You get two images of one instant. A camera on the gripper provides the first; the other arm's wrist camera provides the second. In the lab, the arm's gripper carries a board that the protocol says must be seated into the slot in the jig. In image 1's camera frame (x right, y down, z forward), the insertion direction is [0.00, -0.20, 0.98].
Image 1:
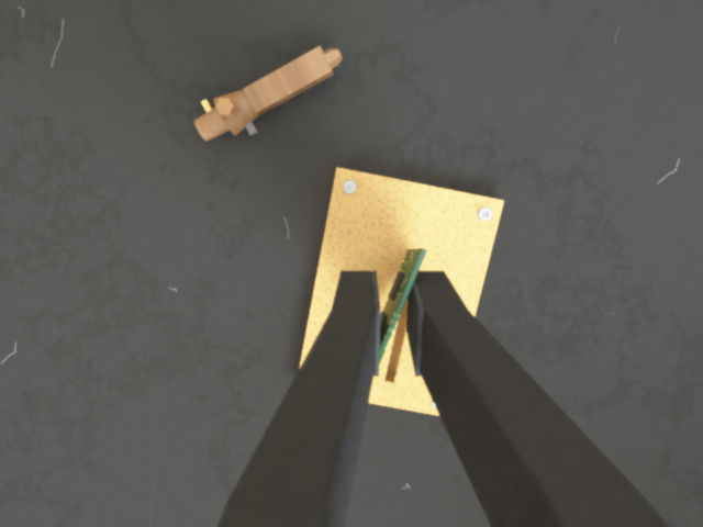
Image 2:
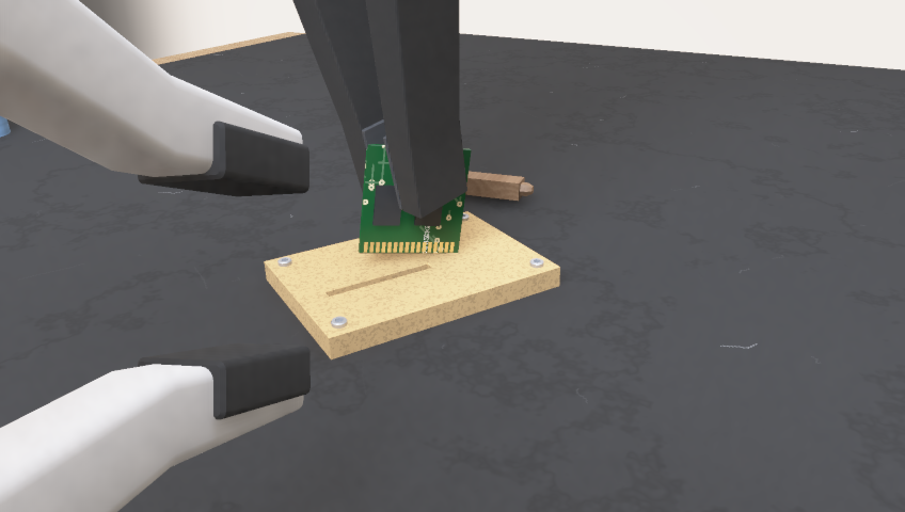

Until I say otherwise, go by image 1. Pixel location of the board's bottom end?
[390, 296]
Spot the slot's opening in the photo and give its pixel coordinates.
[399, 335]
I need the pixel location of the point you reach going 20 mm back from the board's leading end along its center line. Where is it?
[395, 301]
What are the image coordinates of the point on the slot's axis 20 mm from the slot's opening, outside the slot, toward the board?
[405, 356]
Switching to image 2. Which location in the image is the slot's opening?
[380, 278]
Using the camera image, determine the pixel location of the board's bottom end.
[409, 252]
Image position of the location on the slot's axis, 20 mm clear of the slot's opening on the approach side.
[376, 221]
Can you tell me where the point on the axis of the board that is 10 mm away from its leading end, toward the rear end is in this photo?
[412, 224]
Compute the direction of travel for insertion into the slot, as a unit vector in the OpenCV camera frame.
[0.02, 0.90, 0.43]
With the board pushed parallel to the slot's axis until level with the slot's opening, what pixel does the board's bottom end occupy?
[409, 260]
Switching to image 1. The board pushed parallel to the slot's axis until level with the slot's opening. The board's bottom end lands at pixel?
[389, 294]
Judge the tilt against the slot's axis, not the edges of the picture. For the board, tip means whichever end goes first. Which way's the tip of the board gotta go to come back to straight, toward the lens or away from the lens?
Toward
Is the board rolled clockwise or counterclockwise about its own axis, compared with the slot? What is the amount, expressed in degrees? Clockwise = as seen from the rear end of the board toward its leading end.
11° clockwise
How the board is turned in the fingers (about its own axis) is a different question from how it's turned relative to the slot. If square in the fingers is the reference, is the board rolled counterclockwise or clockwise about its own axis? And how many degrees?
22° clockwise
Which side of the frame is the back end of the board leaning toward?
Right
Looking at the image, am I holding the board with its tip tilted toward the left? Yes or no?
Yes
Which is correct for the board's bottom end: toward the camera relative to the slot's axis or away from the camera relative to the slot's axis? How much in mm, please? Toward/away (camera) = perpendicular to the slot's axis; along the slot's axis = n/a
15.4 mm toward
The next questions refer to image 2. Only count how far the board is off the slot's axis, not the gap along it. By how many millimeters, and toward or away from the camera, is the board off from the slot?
11.9 mm away from the camera.
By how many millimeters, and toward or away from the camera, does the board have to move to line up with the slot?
11.9 mm toward the camera.
